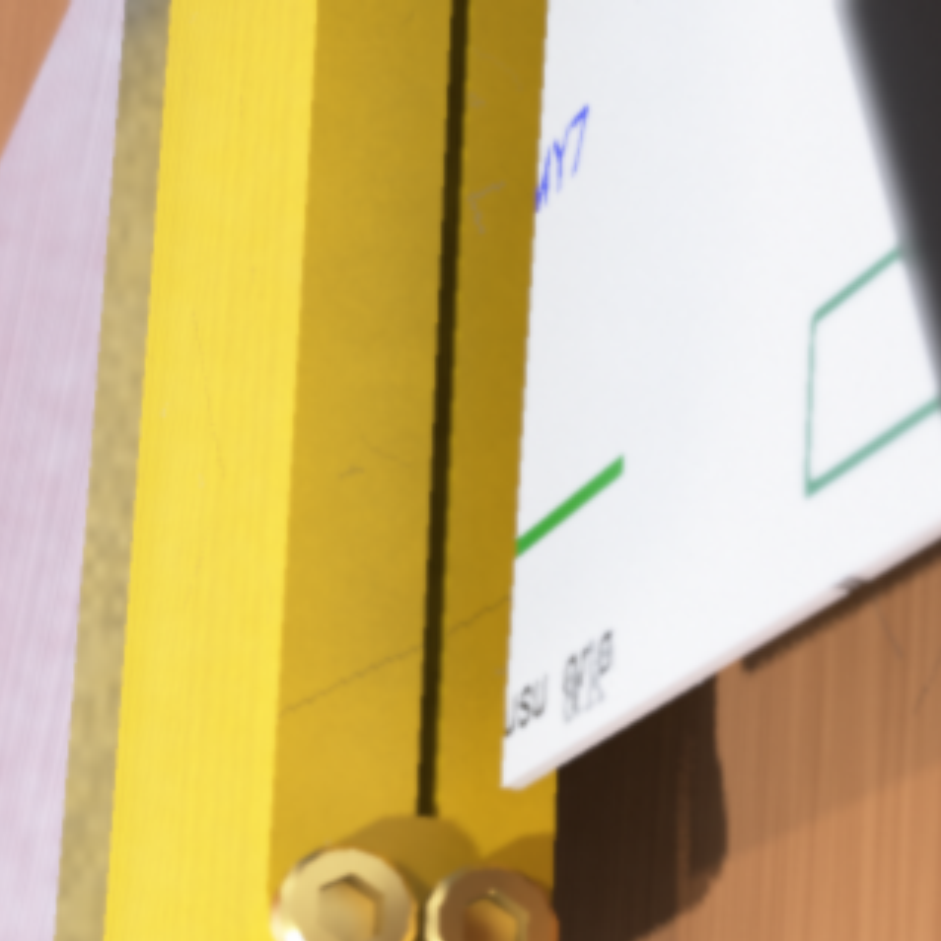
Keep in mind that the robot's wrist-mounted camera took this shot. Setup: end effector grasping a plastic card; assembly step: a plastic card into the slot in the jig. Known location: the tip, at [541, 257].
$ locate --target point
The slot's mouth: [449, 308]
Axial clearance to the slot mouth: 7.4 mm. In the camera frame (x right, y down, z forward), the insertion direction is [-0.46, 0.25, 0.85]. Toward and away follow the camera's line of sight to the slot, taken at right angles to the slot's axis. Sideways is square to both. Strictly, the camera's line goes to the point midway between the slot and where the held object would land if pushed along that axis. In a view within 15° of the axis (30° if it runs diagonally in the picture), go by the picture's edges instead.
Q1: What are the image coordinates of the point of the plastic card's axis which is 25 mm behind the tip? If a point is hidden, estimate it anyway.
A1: [740, 53]
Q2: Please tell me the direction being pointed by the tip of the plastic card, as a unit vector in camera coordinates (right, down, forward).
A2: [-0.46, 0.18, 0.87]
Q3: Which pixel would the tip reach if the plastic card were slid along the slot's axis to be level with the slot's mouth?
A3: [491, 316]
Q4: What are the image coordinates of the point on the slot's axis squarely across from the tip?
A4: [497, 248]
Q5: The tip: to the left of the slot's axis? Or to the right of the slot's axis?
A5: Right
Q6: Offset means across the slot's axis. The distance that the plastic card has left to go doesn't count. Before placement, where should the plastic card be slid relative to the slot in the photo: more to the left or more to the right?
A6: It should be slid more to the left.
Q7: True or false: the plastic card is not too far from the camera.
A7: False
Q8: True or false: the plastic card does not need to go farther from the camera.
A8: True
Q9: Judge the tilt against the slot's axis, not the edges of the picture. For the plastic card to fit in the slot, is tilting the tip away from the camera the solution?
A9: No
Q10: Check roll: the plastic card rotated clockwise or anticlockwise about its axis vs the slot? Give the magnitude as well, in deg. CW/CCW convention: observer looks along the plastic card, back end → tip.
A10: 0°
